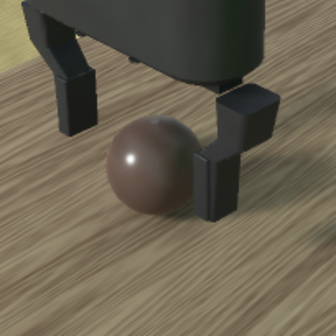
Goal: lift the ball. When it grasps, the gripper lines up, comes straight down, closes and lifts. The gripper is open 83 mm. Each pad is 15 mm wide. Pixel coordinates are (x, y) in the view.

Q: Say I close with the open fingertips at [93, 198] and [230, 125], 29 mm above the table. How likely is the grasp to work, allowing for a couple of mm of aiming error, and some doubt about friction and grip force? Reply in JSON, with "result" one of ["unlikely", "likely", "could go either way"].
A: {"result": "could go either way"}
